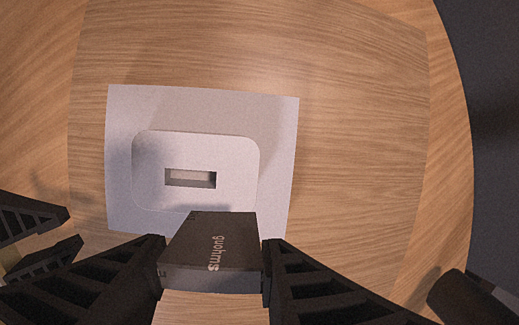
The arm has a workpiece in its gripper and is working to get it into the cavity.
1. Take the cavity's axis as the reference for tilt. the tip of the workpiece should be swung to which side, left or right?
left
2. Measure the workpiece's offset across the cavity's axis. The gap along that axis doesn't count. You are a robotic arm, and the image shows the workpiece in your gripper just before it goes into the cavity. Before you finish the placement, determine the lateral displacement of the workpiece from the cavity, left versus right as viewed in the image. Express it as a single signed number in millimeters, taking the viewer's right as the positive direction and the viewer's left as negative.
+20 mm
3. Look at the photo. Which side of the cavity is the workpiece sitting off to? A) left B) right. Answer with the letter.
B
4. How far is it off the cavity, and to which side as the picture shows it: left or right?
20 mm to the right
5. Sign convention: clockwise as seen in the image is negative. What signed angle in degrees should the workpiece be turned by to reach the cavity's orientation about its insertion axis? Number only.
-4
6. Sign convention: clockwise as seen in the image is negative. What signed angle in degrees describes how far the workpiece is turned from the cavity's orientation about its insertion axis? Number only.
4
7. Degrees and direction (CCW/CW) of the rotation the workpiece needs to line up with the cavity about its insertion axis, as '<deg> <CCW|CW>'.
4 CW
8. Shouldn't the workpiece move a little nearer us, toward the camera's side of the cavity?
Yes
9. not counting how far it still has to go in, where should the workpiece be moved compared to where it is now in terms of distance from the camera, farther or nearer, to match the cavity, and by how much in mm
nearer, 10 mm
